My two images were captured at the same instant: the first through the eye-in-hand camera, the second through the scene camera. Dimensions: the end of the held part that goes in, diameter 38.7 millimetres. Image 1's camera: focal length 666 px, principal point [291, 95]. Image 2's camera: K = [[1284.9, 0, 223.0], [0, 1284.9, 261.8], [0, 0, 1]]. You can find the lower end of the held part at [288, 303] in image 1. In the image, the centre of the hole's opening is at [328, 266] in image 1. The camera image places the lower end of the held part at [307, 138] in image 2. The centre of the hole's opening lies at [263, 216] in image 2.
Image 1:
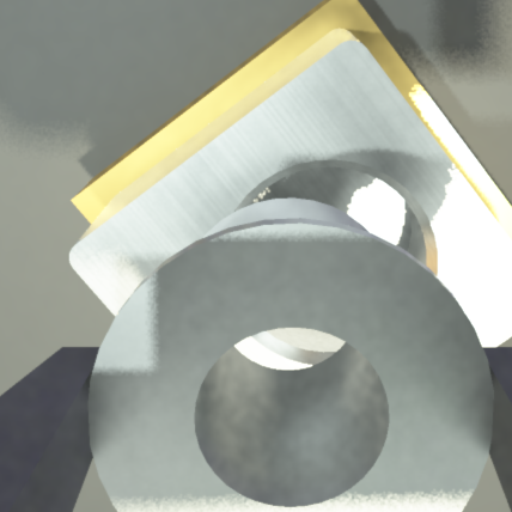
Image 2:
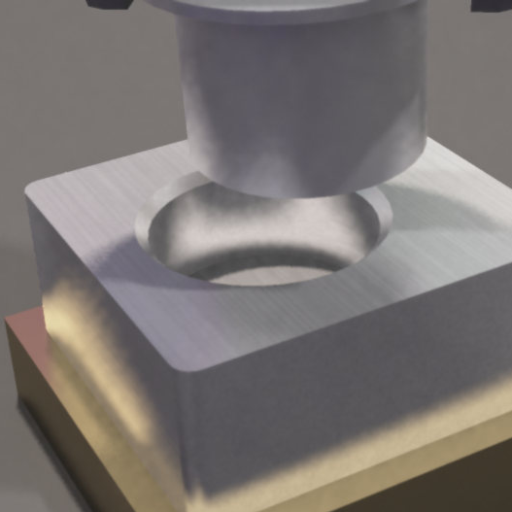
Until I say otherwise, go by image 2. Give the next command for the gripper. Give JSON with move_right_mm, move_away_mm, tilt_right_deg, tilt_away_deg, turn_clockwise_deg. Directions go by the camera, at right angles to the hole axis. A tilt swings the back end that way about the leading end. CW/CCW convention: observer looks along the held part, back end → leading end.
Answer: {"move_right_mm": -7.9, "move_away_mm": 0.8, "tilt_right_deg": 1, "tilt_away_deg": 2, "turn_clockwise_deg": 0}
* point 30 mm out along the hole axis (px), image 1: [339, 349]
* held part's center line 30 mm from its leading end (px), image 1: [291, 406]
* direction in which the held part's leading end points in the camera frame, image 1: [-0.02, -0.14, 0.99]
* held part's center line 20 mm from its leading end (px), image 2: [301, 23]
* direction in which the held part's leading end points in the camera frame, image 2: [0.08, 0.84, 0.54]
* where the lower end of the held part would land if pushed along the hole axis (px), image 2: [309, 217]
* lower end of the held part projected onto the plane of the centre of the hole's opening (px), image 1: [289, 268]
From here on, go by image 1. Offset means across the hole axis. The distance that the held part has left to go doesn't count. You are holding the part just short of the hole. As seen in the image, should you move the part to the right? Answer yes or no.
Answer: Yes
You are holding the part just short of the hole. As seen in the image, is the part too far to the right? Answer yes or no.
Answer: No
